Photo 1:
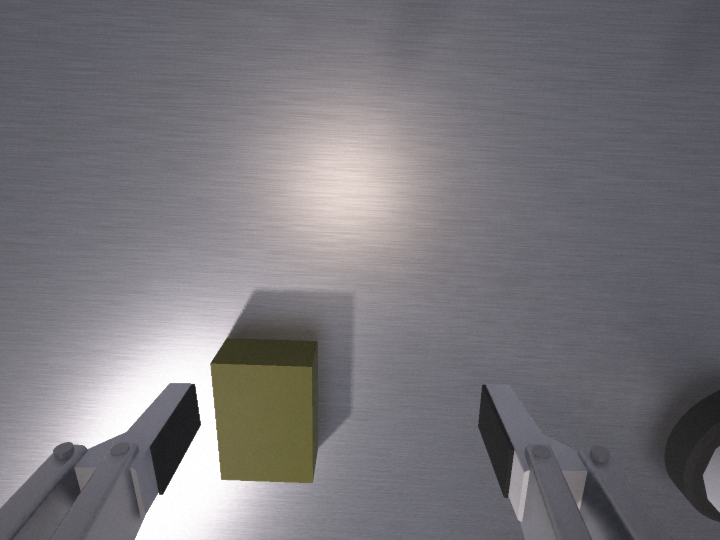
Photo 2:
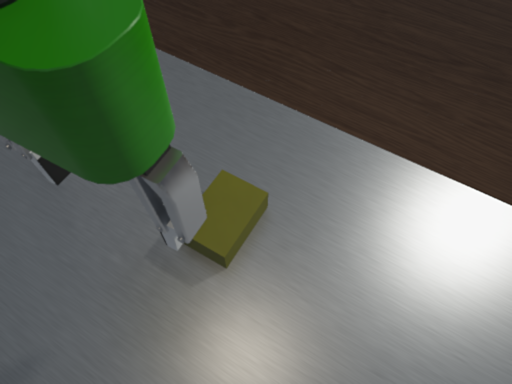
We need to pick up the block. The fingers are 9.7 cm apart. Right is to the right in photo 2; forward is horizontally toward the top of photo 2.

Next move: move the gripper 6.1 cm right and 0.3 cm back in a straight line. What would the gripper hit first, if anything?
Nothing
